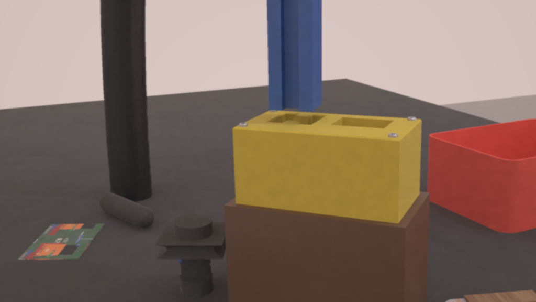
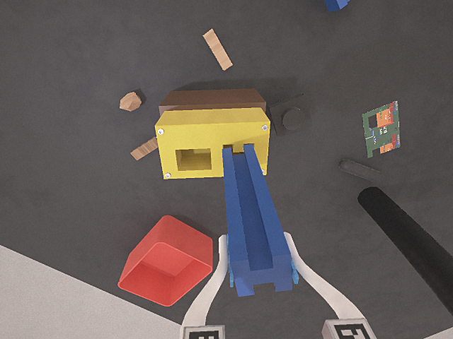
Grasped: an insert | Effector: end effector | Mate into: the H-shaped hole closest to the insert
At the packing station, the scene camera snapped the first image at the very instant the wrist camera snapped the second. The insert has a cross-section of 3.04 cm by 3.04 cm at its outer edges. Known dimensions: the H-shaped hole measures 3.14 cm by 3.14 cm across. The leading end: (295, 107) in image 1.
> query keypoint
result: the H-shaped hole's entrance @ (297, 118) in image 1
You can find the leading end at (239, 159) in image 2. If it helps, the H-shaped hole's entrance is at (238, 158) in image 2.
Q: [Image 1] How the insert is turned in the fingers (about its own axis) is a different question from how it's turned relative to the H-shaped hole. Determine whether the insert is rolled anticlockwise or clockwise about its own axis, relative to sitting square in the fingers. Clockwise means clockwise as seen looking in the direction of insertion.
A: Anticlockwise
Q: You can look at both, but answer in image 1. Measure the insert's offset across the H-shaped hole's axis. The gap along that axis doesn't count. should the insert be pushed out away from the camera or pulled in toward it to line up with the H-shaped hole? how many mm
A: pushed out away from the camera, 2.6 mm
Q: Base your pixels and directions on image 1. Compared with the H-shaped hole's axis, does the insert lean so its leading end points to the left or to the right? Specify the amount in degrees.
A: 0°
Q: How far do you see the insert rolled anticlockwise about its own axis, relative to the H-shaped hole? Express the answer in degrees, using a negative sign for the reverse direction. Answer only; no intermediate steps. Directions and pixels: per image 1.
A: 9
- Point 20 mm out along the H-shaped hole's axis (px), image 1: (296, 90)
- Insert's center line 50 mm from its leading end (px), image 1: (295, 33)
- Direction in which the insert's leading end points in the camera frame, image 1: [0.02, 0.97, 0.24]
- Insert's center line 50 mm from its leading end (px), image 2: (244, 188)
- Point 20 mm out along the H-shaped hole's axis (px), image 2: (240, 167)
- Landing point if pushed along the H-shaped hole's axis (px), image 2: (238, 155)
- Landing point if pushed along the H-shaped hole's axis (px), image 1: (296, 119)
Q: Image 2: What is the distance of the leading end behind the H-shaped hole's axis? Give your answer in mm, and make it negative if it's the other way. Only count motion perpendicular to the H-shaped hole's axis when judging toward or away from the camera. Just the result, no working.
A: -2.7
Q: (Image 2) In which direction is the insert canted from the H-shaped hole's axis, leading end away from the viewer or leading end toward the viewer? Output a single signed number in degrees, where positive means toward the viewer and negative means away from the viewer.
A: 1
